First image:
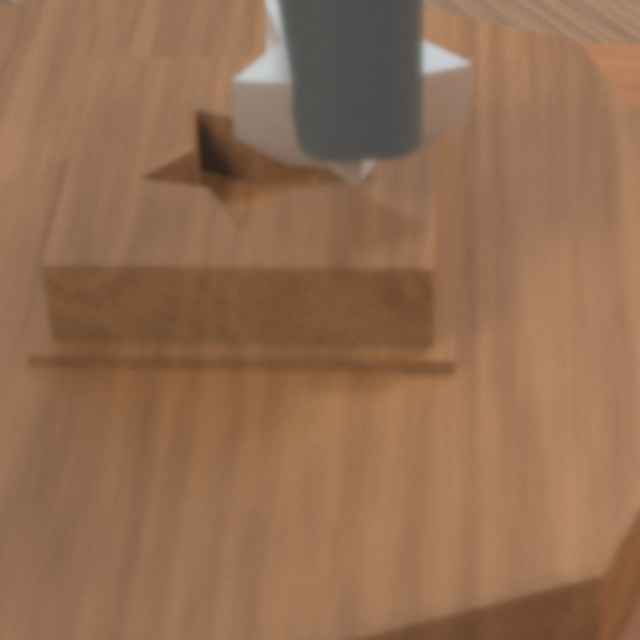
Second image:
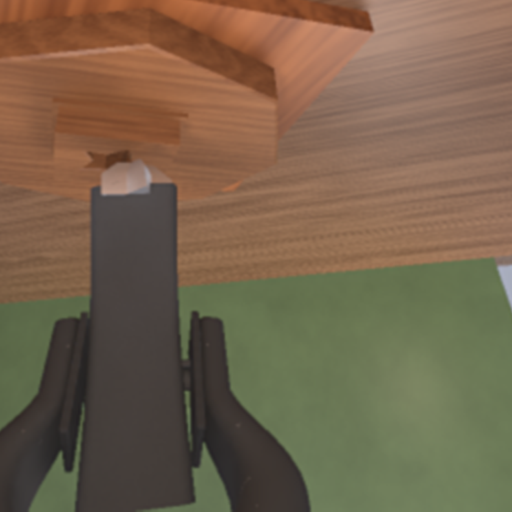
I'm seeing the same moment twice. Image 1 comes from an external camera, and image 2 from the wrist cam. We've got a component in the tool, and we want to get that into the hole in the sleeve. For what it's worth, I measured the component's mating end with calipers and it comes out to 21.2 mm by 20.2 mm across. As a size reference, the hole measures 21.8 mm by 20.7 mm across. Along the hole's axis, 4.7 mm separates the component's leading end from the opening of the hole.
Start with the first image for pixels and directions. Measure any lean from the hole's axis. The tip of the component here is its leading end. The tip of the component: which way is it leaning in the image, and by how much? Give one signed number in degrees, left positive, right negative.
2°
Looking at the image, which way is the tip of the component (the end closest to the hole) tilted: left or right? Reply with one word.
left
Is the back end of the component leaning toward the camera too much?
Yes
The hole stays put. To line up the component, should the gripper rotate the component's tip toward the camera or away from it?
Rotate the tip 4° toward the camera.
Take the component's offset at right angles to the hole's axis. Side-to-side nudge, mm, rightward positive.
-8.8 mm
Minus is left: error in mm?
8.8 mm
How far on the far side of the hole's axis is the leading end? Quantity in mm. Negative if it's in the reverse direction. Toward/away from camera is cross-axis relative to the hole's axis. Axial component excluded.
-6.8
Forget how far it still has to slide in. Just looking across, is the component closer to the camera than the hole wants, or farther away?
closer
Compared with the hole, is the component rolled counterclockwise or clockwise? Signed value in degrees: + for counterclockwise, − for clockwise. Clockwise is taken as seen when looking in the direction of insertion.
10
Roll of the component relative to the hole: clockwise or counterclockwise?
counterclockwise
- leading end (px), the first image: (346, 148)
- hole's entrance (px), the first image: (253, 155)
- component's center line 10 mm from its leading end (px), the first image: (347, 58)
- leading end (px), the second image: (134, 167)
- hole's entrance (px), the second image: (112, 163)
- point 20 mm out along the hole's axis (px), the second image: (106, 224)
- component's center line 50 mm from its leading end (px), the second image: (135, 353)
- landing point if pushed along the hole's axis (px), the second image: (135, 153)
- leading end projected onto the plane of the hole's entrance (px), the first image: (348, 190)
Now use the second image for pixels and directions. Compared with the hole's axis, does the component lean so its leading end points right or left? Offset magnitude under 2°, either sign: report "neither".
left
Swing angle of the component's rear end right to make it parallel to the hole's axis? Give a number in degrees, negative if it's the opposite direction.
-4
